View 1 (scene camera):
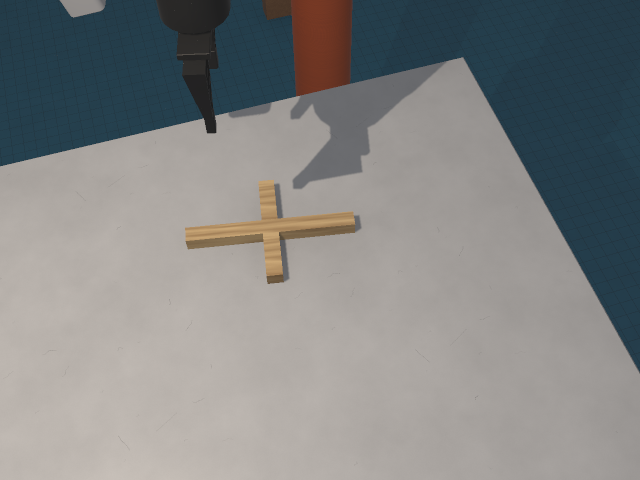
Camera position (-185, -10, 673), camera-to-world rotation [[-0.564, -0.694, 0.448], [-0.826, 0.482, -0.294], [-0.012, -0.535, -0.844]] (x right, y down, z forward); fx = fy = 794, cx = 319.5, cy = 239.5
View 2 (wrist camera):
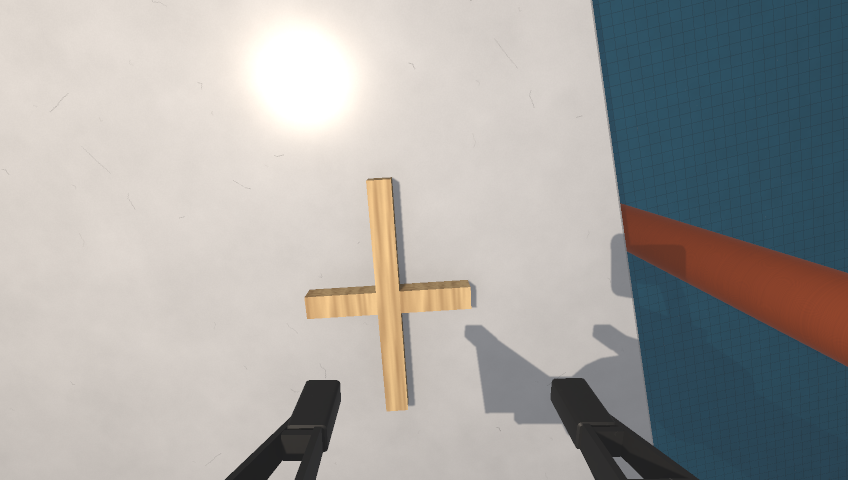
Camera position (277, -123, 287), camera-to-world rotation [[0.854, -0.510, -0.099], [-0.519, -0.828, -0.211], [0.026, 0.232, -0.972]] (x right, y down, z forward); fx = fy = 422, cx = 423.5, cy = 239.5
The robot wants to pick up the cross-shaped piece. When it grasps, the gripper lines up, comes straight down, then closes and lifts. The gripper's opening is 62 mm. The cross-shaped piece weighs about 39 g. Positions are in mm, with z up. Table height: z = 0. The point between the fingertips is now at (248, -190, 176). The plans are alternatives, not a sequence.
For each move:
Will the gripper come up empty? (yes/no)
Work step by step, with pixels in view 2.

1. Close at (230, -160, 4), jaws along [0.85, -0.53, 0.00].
Open fingertips: (336, 224) and (427, 224)
Their height above the table: 4 mm
Way in: clear.
The fingers overlap it by 11 mm from their tips.
Width at the pads: 15 mm
Once gripped, the pads press on it head-on.
Weight: about 39 g
Center of mass: (389, 299), 53 mm horizontally from the middle of where it's gripped
The pads can hold that.
Answer: no

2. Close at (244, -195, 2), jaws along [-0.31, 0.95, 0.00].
Open fingertips: (392, 227) and (459, 282)
Their height above the table: 2 mm
Way in: a finger hits the cross-shaped piece at (393, 226).
Answer: yes

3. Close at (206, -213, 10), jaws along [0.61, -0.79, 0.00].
Open fingertips: (351, 292) and (435, 321)
Their height above the table: 10 mm
Way in: a finger hits the cross-shaped piece at (347, 299).
Answer: yes

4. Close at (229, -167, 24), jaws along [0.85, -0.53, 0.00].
Open fingertips: (335, 239) and (432, 239)
Their height above the table: 24 mm
Way in: clear.
Between the pads: nothing. They close 9 mm short of it.
Answer: yes

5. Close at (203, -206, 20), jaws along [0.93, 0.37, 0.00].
Open fingertips: (357, 340) and (411, 271)
Their height above the table: 20 mm
Way in: clear.
Between the pads: nothing. They close 4 mm short of it.
Answer: yes
